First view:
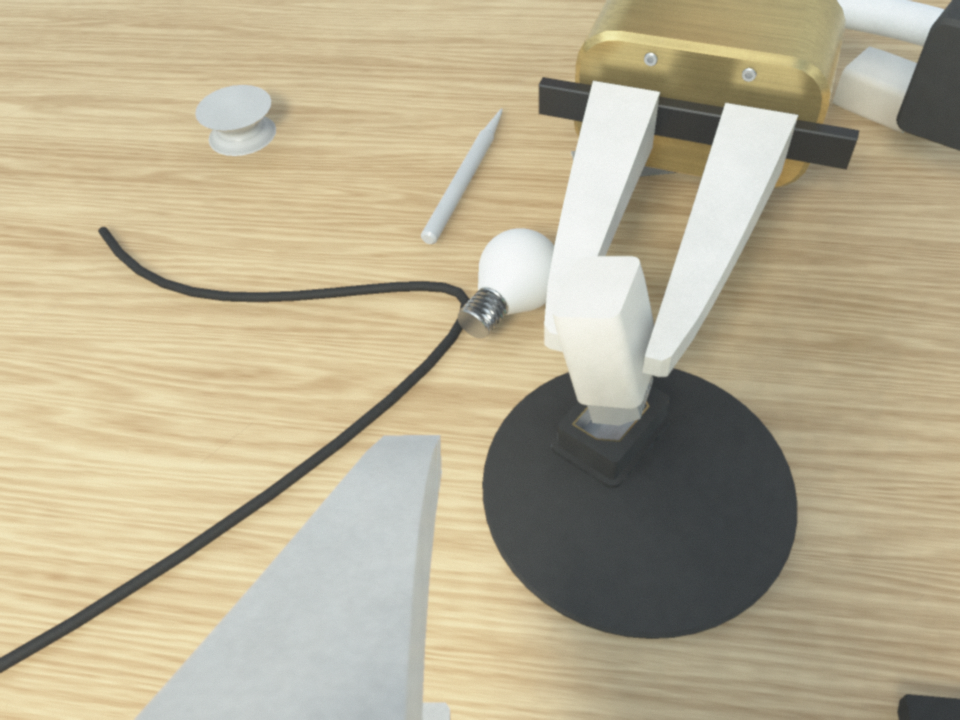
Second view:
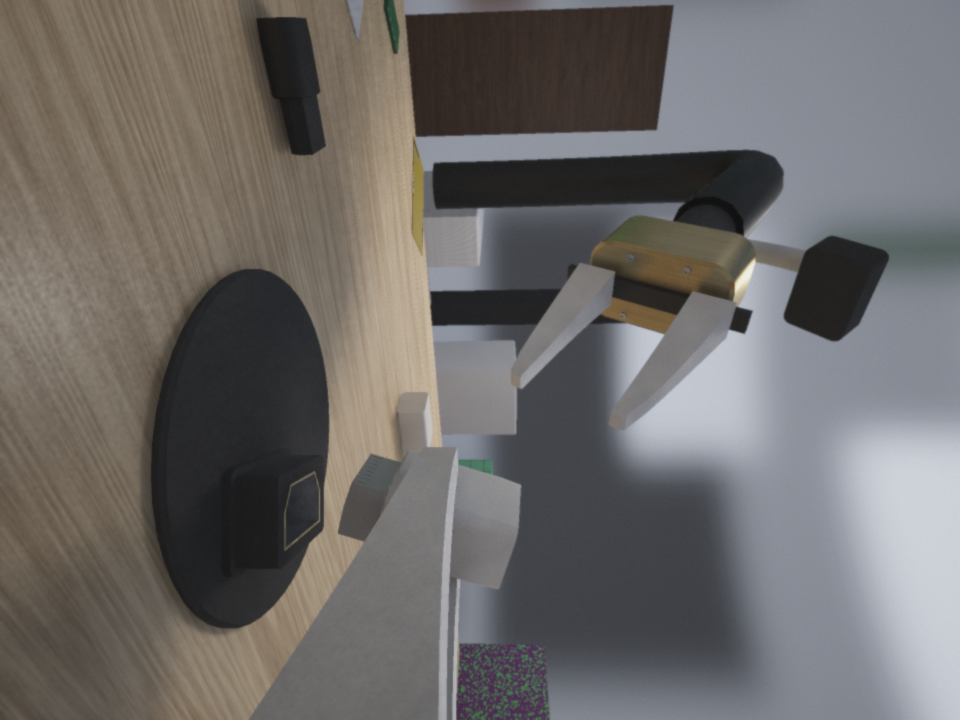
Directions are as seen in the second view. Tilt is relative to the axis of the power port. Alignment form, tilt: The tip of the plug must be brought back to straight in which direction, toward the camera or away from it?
The tip must be brought back 5° away from the camera.
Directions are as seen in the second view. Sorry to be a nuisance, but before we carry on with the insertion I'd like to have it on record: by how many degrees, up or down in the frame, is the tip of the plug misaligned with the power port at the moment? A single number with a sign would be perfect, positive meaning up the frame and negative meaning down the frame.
+16°
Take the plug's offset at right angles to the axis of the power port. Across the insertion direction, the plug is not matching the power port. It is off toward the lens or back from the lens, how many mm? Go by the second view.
Back from the lens, 1 mm.
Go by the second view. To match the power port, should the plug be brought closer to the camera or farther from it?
Closer
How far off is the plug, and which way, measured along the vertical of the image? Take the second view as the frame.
5 mm toward the top
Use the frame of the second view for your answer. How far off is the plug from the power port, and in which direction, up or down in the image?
5 mm up
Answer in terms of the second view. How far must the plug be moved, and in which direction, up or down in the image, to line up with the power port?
5 mm down
